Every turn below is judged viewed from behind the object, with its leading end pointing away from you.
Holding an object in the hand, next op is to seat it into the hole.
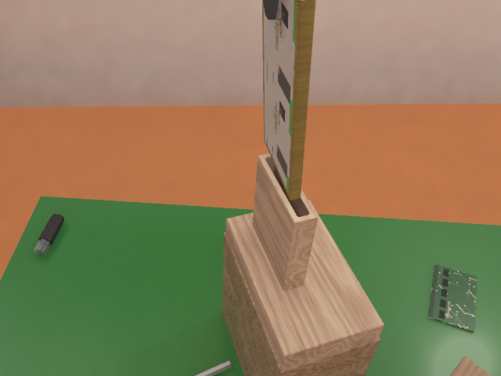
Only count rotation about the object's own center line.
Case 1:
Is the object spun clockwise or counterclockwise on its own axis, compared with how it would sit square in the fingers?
counterclockwise
